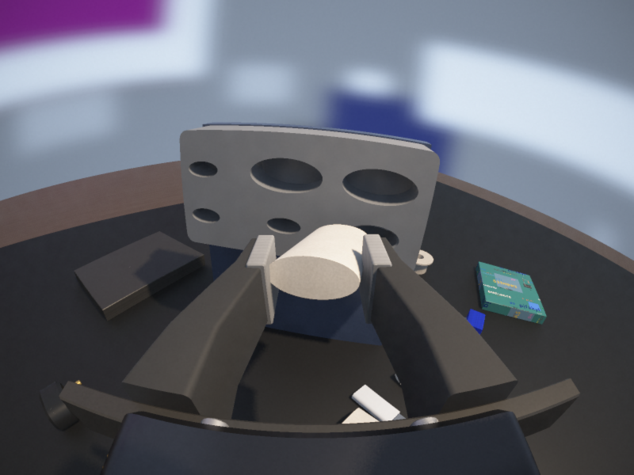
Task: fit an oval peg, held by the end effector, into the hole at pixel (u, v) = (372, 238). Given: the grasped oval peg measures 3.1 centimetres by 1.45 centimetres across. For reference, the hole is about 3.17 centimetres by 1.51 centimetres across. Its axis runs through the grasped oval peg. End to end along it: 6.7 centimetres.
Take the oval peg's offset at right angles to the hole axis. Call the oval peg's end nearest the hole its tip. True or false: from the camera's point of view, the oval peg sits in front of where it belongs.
True
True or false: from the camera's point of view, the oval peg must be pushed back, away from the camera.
True
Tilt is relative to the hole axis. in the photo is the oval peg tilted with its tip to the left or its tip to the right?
right
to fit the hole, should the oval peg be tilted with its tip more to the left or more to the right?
left
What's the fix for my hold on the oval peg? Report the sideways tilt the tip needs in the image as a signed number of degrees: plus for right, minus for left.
-4°
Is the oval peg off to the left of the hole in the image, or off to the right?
It's off to the left.
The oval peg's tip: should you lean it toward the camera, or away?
toward
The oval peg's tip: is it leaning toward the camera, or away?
away
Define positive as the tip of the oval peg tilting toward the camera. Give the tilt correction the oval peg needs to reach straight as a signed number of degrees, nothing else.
14
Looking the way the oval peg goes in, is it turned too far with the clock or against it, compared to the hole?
Against it
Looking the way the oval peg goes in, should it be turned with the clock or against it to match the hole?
With it
